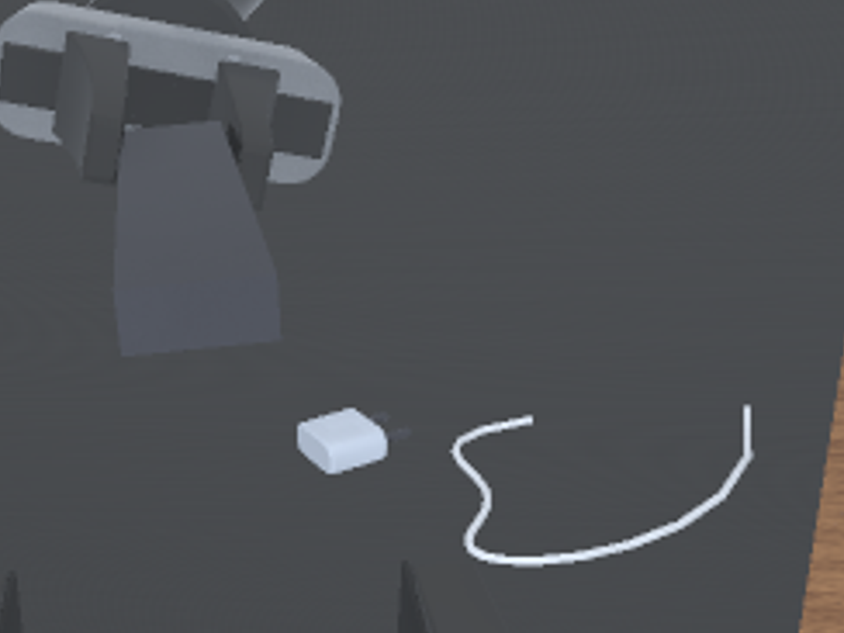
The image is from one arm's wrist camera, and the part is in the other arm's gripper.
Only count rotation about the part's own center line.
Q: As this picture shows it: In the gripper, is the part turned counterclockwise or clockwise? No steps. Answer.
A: counterclockwise
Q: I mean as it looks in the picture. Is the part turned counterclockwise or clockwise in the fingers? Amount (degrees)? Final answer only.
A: counterclockwise, 16°
